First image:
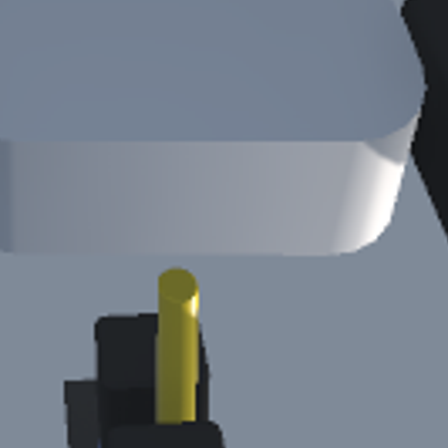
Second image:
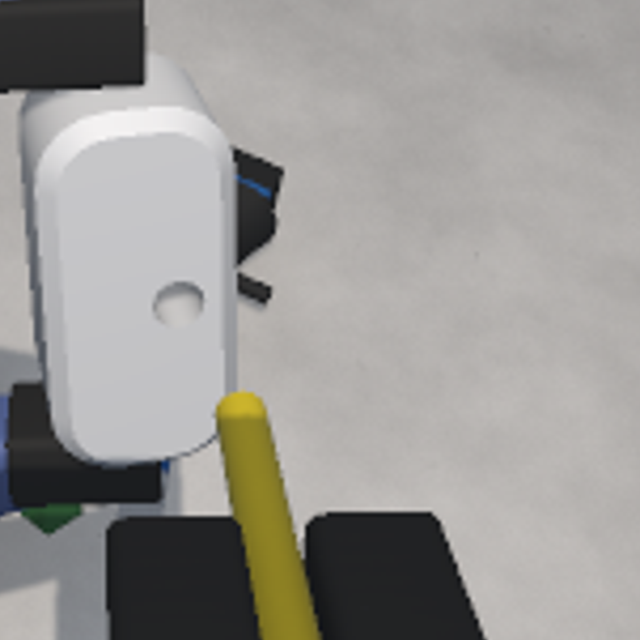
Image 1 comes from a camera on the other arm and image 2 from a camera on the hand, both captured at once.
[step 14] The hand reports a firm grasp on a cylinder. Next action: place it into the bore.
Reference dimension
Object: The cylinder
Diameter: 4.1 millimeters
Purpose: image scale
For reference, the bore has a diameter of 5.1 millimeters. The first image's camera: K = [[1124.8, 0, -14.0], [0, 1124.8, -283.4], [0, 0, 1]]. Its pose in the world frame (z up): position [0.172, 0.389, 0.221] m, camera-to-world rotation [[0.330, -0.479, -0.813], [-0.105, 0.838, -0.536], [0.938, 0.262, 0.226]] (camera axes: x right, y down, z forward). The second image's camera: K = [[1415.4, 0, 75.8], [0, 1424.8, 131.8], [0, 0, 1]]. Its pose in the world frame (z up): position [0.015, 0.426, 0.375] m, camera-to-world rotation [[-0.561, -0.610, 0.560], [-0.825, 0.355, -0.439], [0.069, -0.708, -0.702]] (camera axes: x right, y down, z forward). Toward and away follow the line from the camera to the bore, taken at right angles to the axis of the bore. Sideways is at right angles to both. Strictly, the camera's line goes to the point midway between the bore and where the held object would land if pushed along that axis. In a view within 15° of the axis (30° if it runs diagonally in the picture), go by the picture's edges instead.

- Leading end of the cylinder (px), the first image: [177, 283]
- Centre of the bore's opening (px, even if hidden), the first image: [150, 134]
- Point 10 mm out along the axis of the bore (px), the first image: [144, 201]
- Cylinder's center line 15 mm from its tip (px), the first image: [176, 381]
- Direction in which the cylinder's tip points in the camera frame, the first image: [-0.06, -0.91, -0.41]
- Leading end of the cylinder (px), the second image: [240, 412]
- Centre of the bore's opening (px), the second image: [178, 304]
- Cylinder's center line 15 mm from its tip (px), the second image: [264, 532]
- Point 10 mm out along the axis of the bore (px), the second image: [202, 362]
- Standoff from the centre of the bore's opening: 24 mm
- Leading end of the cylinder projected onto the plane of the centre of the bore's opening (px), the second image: [178, 266]
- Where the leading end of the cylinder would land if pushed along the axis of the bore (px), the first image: [195, 134]
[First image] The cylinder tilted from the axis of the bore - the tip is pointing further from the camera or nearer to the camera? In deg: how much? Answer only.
7° further
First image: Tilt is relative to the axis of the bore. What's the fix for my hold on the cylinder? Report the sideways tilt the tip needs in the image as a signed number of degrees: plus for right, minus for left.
4°
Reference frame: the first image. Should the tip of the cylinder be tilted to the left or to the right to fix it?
The tip should be tilted to the right.
